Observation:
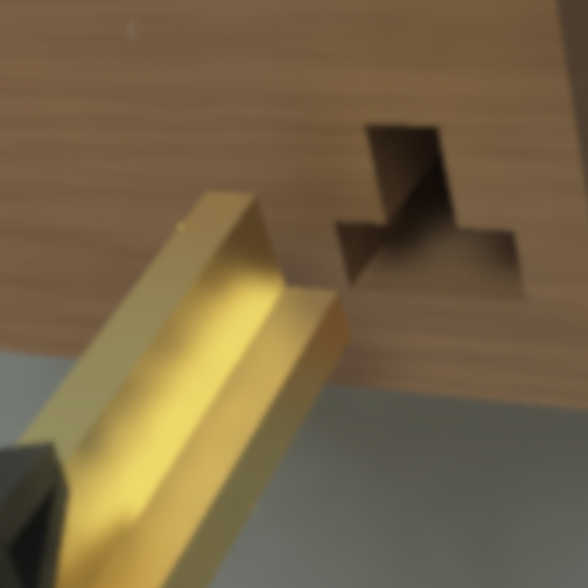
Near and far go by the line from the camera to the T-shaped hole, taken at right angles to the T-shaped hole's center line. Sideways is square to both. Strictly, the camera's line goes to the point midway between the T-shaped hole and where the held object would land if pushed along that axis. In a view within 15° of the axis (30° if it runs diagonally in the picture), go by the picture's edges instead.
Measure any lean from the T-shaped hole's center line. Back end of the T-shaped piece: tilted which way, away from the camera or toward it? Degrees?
Away from the camera, 4°

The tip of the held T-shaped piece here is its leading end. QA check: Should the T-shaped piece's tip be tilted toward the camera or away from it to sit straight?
The tip should be tilted 4° away from the camera.

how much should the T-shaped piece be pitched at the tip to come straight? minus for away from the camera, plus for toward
-4°

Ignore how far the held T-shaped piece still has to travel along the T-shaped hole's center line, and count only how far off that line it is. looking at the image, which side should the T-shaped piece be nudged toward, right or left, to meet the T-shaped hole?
right

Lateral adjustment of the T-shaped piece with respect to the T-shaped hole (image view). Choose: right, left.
Right

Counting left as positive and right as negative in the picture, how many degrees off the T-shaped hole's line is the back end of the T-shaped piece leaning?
-5°

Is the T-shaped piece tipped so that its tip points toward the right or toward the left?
Its tip points toward the left.

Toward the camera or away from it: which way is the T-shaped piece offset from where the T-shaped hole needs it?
Away

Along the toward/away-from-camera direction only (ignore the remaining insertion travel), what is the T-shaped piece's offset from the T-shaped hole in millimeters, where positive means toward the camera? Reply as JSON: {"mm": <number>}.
{"mm": -10}
